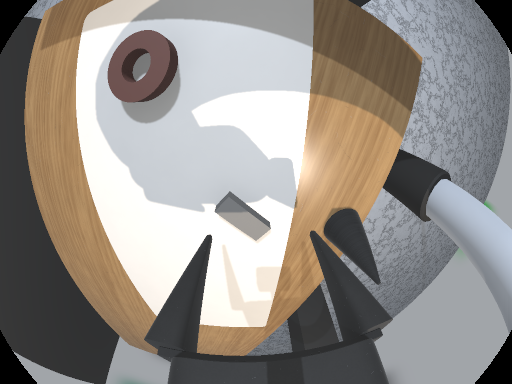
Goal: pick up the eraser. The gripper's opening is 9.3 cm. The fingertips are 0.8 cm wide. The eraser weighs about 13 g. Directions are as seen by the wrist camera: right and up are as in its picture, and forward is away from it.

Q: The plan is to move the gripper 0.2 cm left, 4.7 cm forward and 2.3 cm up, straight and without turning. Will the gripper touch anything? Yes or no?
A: Yes

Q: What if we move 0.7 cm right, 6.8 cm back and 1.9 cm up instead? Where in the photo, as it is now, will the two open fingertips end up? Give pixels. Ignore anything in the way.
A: (194, 234) and (353, 226)

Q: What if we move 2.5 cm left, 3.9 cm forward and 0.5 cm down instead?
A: (199, 232) and (278, 231)
